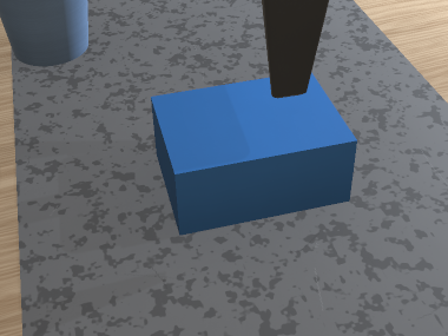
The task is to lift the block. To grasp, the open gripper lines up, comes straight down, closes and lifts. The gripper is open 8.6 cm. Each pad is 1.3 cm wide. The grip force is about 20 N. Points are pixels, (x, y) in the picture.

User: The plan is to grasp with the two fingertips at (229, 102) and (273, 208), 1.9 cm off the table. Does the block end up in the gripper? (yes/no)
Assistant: yes
